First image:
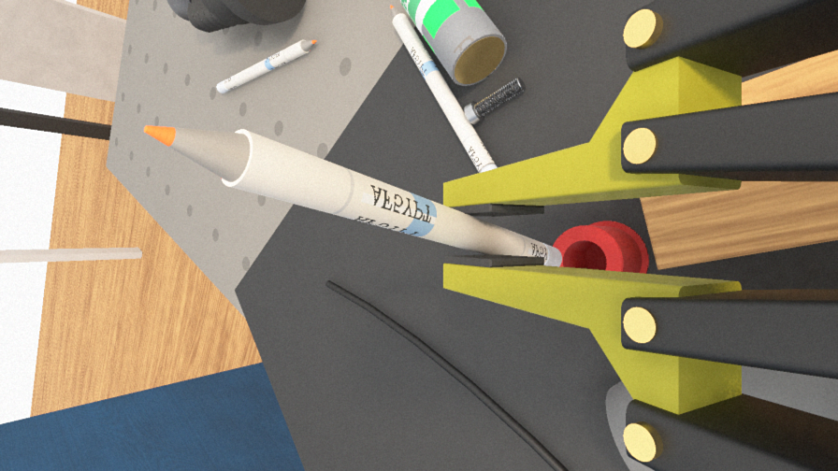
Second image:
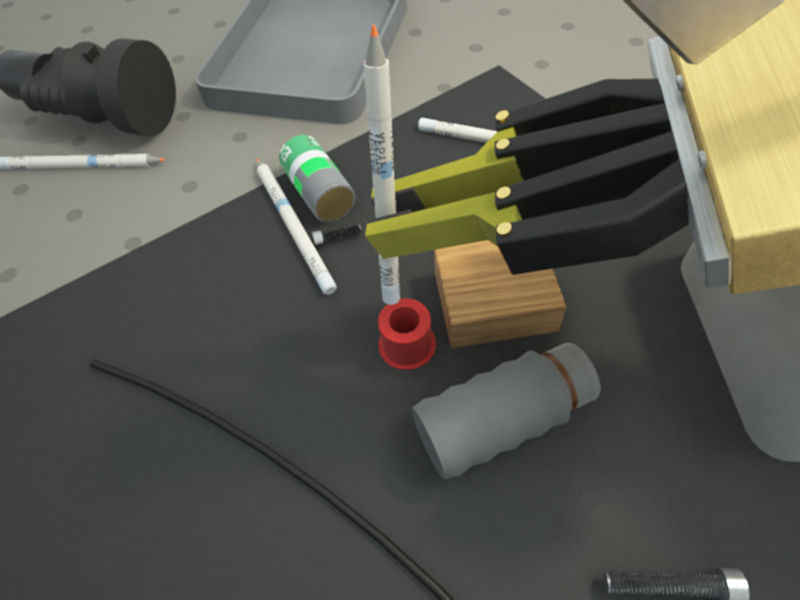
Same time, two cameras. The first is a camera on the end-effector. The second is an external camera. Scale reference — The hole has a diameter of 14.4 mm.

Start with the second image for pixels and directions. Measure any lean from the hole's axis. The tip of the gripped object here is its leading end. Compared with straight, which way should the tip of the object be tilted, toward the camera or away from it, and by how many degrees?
Away from the camera, 9°

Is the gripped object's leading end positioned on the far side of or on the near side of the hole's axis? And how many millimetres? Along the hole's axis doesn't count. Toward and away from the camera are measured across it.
2 mm to the far side

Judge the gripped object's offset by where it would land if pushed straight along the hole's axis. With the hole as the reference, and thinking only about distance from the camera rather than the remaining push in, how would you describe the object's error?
Further from the camera than the target

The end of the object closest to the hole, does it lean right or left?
It leans left.

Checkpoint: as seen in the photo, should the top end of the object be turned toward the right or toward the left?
left

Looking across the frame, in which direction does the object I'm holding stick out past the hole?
To the left.
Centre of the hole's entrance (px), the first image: (584, 262)
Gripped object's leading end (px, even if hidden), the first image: (551, 259)
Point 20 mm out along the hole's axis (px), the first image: (559, 265)
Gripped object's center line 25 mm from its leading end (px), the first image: (514, 247)
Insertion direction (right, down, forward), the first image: [0.64, 0.00, 0.77]
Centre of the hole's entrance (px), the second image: (404, 320)
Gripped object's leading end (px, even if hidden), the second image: (391, 299)
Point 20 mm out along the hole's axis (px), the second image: (401, 295)
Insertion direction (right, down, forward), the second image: [0.07, 0.55, 0.83]
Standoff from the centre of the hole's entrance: 15 mm
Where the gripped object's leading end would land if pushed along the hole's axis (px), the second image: (394, 317)
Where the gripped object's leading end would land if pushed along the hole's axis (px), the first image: (569, 257)

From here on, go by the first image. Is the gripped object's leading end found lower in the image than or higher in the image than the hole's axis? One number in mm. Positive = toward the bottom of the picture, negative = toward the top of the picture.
-2

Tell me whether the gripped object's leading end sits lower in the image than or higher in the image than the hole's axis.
Higher

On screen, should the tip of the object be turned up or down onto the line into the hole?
up
